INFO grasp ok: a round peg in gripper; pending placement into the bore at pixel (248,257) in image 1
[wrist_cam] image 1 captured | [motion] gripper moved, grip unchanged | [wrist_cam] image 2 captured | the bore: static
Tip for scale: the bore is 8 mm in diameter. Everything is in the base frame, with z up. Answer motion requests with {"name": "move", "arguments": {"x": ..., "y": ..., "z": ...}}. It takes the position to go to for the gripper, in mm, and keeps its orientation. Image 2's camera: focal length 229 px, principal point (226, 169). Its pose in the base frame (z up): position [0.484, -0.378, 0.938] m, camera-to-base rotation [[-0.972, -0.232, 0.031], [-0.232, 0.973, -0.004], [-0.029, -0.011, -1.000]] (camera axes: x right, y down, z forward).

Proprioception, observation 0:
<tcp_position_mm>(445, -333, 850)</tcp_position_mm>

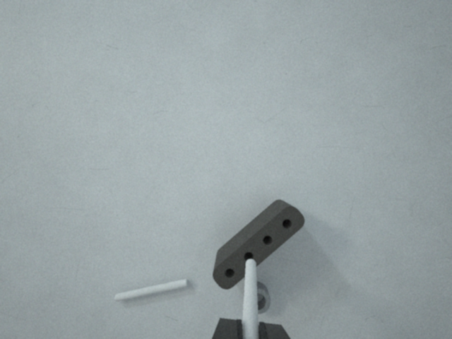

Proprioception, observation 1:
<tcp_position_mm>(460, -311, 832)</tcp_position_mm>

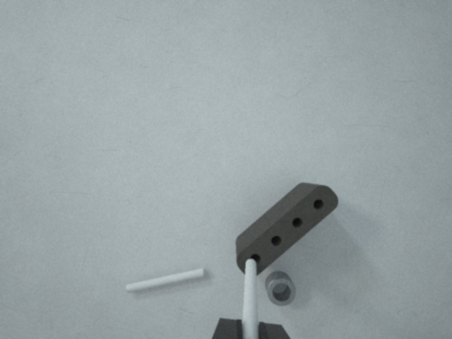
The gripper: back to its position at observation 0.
{"name": "move", "arguments": {"x": 445, "y": -333, "z": 850}}
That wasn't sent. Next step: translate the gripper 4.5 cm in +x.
{"name": "move", "arguments": {"x": 505, "y": -311, "z": 832}}
